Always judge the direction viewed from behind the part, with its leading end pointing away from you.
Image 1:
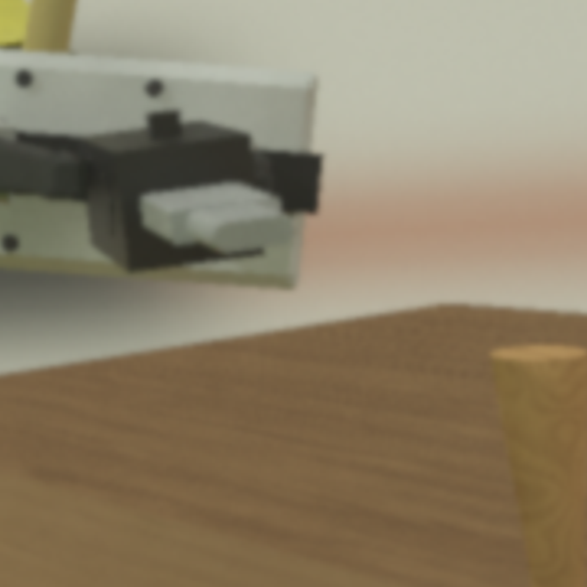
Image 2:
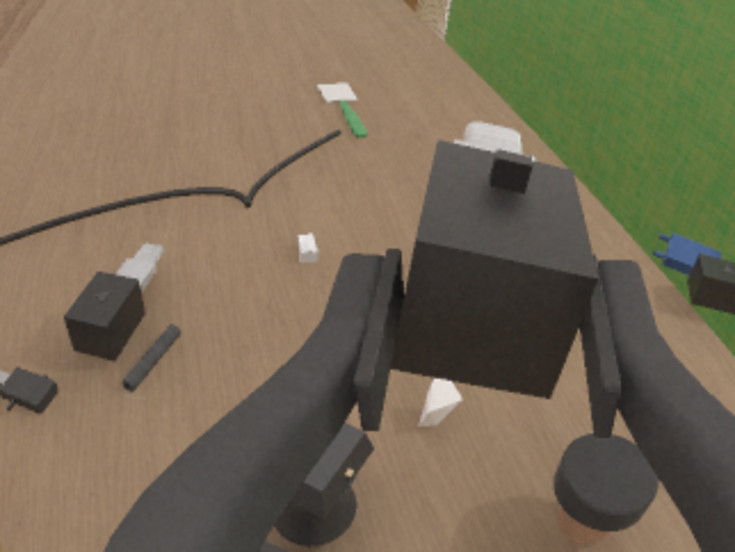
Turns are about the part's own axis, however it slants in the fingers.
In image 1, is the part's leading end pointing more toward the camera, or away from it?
toward
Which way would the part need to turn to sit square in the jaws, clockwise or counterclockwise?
counterclockwise
